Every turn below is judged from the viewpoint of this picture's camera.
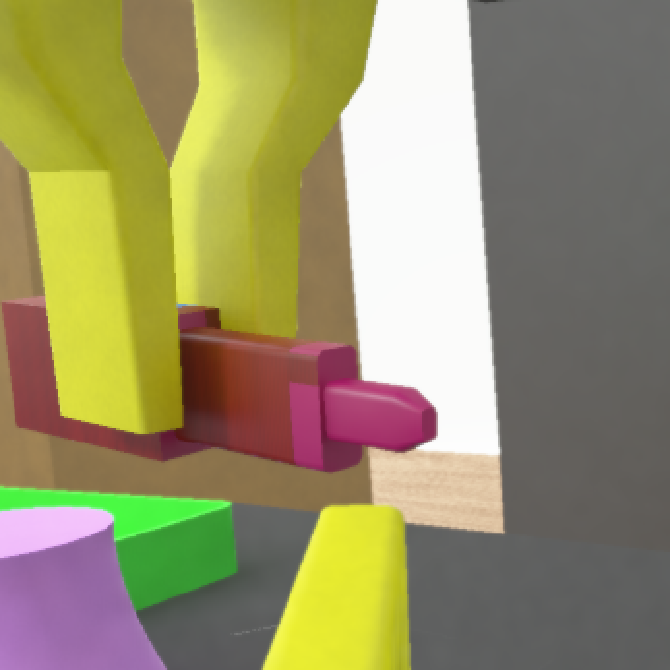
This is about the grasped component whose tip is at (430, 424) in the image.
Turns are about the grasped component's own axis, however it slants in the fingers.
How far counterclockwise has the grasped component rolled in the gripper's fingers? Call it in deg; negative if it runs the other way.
3
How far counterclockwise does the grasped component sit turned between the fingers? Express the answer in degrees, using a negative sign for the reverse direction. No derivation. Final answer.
3
